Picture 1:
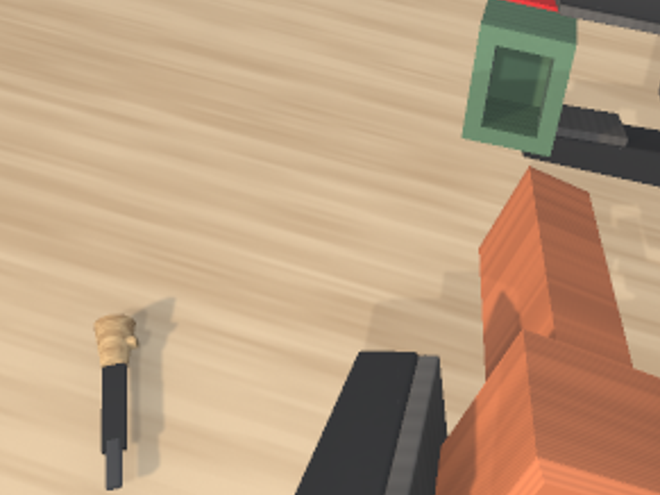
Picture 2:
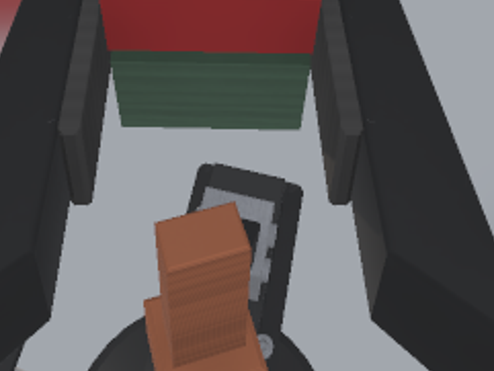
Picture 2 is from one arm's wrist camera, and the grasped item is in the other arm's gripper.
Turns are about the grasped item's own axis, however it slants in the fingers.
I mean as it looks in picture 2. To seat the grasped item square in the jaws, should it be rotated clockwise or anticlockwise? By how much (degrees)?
30° clockwise
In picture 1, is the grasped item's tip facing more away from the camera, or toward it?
away
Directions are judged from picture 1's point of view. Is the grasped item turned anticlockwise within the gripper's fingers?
no
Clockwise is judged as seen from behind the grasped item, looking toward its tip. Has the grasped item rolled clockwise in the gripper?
yes
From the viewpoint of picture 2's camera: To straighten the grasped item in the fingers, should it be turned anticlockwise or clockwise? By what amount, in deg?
30° clockwise
